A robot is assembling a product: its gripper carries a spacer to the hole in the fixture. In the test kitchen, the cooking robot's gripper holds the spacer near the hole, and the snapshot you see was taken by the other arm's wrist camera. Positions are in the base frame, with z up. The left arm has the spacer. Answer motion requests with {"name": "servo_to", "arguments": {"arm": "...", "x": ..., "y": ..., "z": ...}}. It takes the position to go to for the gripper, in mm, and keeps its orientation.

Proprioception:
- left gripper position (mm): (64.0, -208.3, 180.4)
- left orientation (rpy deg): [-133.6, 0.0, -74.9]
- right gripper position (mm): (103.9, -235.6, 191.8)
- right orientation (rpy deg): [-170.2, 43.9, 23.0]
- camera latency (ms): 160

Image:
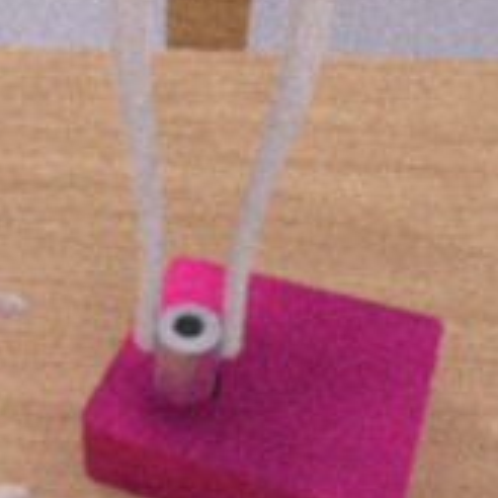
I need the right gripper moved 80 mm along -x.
{"name": "servo_to", "arguments": {"arm": "right", "x": 23.9, "y": -235.6, "z": 191.8}}
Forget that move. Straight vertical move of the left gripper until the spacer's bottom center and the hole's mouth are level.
{"name": "servo_to", "arguments": {"arm": "left", "x": 64.0, "y": -208.3, "z": 176.5}}
